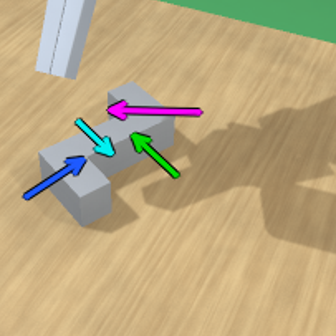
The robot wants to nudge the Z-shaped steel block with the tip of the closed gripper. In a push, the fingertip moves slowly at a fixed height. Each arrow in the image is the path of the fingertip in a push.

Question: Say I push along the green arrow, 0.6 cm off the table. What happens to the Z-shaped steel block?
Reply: It slides, and turns counterclockwise by about 35° (seen from above).
